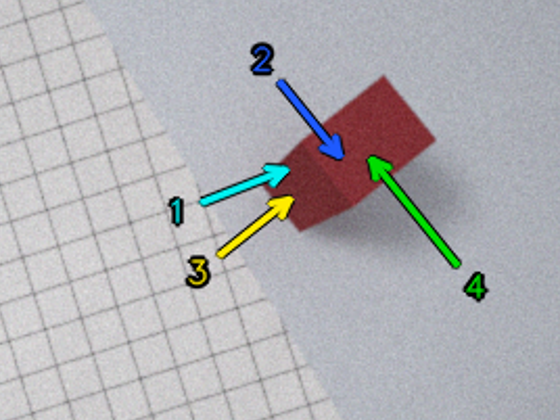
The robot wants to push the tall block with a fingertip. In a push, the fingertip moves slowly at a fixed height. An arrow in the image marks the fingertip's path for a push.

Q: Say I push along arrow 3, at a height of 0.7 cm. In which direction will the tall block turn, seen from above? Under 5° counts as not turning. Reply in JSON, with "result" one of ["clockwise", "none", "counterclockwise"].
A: {"result": "none"}
